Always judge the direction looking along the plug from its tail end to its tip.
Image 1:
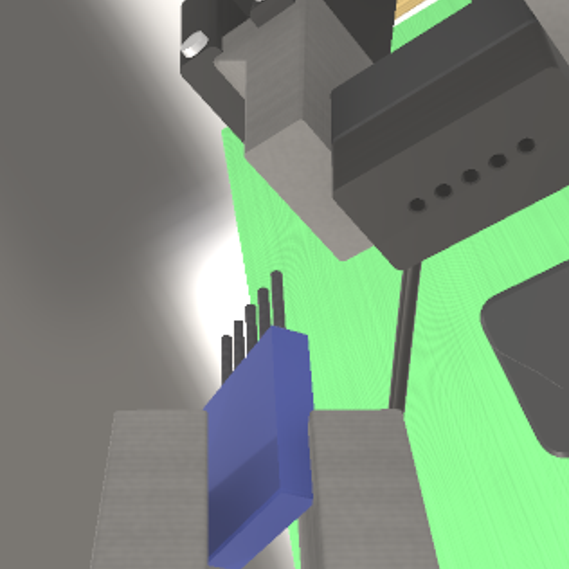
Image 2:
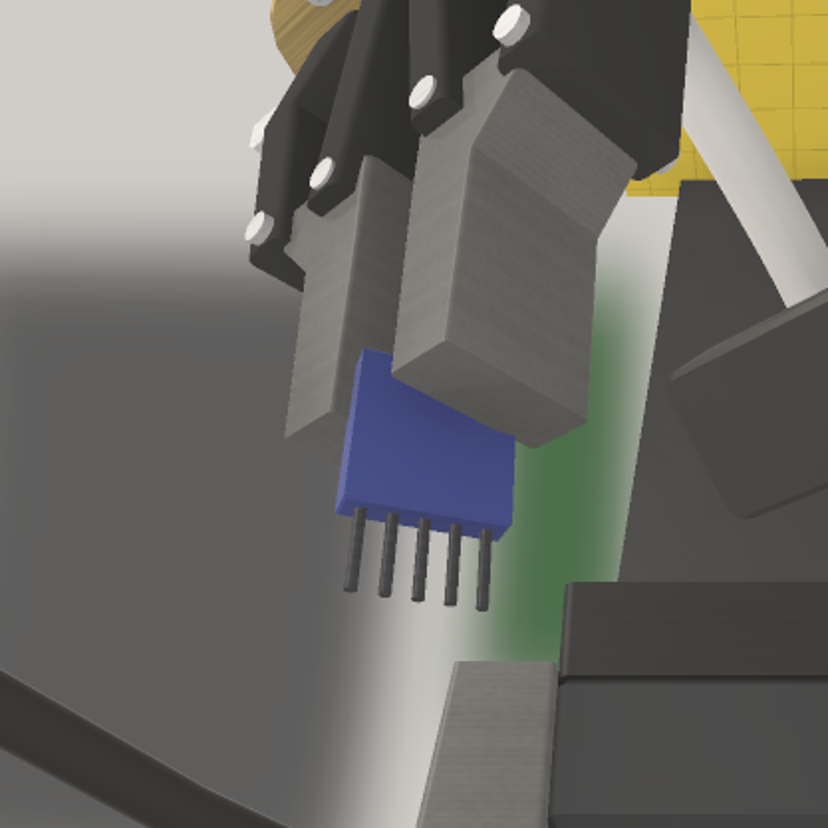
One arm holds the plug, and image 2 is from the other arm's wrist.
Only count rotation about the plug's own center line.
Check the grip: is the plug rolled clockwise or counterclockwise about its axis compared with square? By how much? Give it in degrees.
24 degrees clockwise

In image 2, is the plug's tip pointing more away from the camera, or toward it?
toward
